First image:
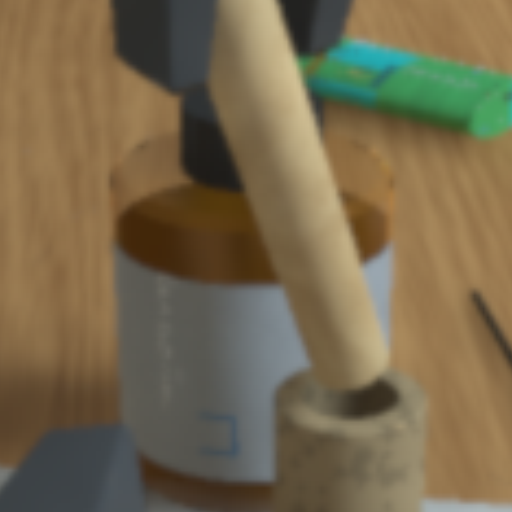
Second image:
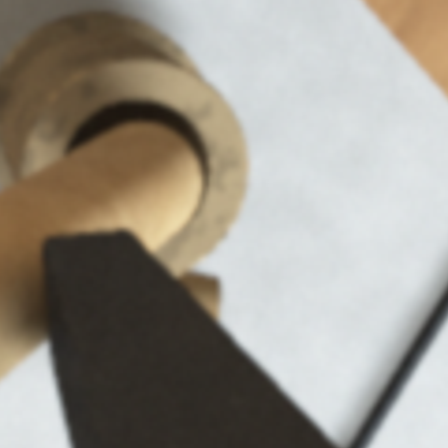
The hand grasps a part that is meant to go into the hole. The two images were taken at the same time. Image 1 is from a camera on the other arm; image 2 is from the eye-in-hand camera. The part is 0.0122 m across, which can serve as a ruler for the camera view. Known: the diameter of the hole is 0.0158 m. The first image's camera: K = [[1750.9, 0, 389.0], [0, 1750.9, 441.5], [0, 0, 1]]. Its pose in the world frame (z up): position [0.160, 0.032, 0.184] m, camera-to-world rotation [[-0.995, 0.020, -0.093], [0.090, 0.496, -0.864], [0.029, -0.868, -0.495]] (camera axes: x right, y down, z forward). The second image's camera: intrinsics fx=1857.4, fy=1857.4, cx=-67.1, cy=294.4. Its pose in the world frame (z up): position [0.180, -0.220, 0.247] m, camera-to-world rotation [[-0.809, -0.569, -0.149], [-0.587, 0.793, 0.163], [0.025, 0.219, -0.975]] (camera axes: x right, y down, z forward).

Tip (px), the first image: (350, 363)
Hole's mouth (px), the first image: (350, 395)
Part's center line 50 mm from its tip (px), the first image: (259, 96)
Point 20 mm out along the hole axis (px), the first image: (352, 279)
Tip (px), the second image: (142, 181)
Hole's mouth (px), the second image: (135, 172)
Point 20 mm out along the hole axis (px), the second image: (163, 205)
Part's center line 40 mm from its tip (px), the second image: (32, 256)
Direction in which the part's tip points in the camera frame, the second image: [0.33, -0.21, 0.92]
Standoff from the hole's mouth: 5.7 mm
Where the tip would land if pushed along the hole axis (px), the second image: (135, 172)
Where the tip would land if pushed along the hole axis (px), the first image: (350, 395)
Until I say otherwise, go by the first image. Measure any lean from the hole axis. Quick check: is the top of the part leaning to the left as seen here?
Yes.
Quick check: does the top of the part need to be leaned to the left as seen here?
No.
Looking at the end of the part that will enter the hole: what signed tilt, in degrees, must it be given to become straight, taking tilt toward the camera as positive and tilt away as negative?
14°
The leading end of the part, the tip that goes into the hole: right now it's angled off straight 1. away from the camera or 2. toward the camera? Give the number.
1
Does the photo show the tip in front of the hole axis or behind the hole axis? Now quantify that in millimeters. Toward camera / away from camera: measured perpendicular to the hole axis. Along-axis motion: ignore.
0.0 mm
